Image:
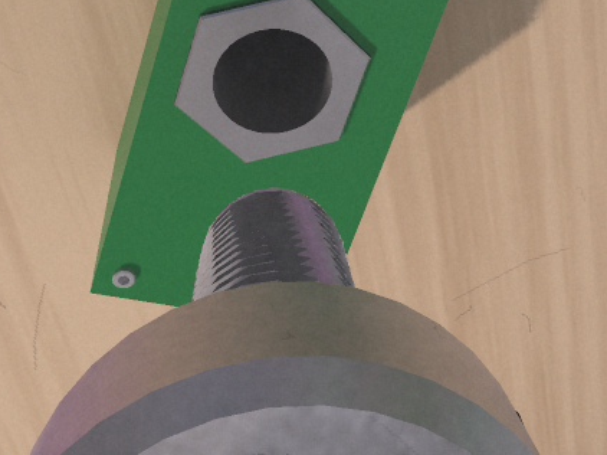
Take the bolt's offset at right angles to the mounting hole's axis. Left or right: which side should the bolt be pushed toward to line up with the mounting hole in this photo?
right
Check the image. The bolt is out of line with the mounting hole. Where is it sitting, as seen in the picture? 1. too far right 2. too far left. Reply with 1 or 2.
2
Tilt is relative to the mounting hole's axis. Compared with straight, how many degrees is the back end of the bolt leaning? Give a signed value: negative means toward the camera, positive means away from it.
-22°
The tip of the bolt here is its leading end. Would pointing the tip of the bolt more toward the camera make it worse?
No
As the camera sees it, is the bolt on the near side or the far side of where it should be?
the far side
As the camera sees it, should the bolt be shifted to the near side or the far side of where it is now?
the near side
